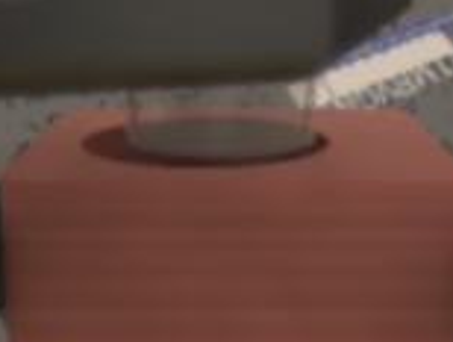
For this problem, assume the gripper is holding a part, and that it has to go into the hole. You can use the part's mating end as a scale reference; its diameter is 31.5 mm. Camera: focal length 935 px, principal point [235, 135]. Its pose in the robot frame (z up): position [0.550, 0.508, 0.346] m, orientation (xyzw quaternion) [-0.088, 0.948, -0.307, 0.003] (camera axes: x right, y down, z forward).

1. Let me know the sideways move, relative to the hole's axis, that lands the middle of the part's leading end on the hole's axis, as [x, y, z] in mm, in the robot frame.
[2.7, -0.4, -0.9]

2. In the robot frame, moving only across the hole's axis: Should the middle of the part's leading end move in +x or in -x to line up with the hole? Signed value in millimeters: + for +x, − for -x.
2.7

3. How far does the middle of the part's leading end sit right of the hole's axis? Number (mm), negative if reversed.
2.6

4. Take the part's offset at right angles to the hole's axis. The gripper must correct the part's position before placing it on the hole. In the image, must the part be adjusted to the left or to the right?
To the left

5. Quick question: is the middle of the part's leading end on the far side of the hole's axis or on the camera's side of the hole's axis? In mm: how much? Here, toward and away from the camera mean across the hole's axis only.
Can't tell exactly from this view: probably between 3.0 mm to the camera's side and 8.0 mm to the far side. I'd look again from closer, or from another side.

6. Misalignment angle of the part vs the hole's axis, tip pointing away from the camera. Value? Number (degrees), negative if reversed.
0

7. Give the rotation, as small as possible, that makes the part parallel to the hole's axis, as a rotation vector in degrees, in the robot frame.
[0, 0, 0]

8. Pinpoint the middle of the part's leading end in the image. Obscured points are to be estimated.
[220, 137]

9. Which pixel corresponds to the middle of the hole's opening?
[205, 140]

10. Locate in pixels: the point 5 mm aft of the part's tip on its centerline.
[220, 108]

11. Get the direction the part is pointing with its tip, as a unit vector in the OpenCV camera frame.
[0.00, 0.98, 0.20]

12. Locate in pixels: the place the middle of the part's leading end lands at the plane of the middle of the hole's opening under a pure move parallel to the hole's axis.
[220, 141]
